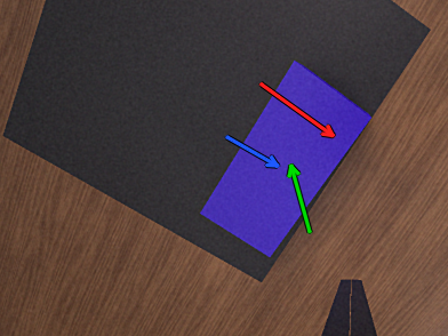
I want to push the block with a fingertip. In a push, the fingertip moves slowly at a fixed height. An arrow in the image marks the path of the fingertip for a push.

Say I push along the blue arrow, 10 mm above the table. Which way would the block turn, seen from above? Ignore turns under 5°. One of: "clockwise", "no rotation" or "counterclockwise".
counterclockwise
